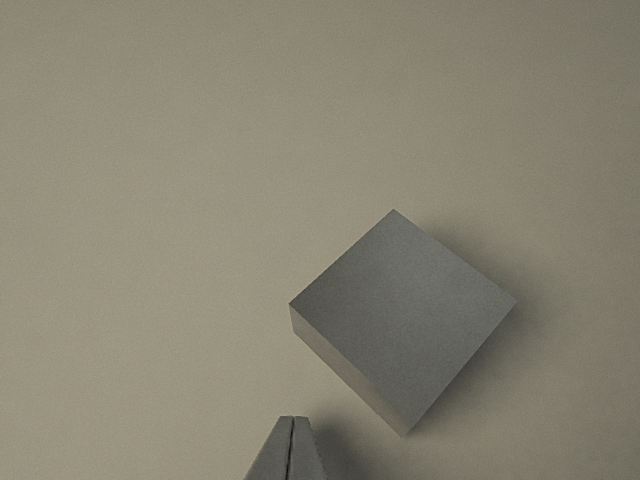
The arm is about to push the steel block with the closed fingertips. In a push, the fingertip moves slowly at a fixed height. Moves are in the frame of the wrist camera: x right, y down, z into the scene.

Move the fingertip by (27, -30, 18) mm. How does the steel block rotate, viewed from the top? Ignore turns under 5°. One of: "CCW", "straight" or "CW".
CW

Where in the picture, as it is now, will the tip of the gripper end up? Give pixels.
(378, 311)

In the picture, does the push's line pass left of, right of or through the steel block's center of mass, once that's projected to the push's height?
Left of it

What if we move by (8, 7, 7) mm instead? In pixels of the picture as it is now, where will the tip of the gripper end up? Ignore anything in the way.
(321, 438)
